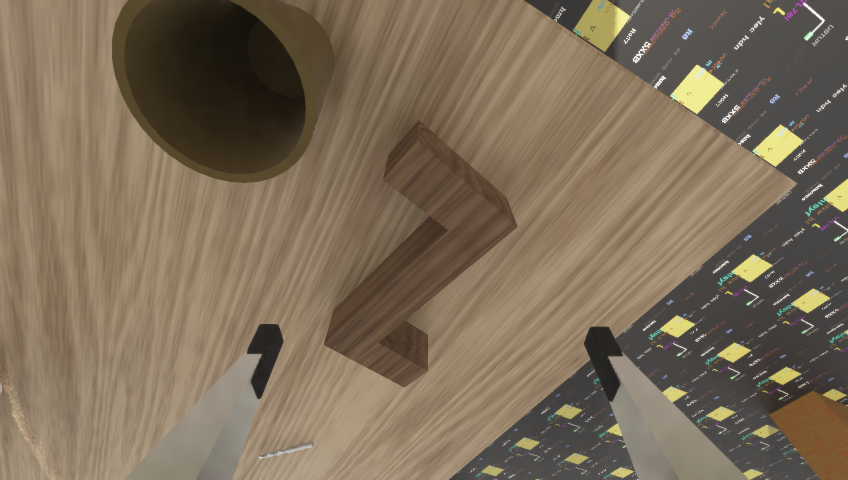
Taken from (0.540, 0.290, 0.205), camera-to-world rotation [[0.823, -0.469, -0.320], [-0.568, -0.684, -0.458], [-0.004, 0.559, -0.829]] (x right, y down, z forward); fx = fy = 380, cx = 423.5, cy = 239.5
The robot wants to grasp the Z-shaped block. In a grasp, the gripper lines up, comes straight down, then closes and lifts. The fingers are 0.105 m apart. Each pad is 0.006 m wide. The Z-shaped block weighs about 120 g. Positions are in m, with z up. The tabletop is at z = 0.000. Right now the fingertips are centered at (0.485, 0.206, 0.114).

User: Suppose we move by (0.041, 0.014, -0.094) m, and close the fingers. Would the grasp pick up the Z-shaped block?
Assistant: No.
